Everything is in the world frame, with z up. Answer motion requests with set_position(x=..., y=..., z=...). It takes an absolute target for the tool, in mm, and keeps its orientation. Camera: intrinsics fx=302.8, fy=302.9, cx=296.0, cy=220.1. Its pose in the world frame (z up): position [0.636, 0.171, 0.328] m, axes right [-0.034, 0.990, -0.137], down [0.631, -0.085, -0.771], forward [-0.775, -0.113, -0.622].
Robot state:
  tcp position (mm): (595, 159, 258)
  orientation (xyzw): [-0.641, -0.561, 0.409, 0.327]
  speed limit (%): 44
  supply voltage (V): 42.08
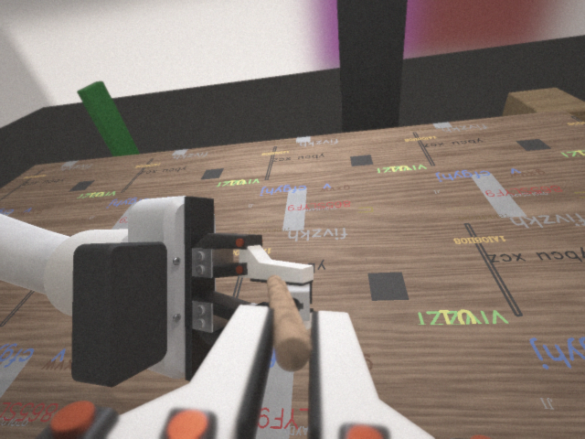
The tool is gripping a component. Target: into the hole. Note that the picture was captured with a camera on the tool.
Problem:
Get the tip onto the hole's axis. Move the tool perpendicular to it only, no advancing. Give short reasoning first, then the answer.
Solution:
Now at (595, 159, 258)
Move by (7, 7, -9)
x: 595 + 7 = 602
y: 159 + 7 = 166
z: 258 - 9 = 249
Answer: set_position(x=602, y=166, z=249)
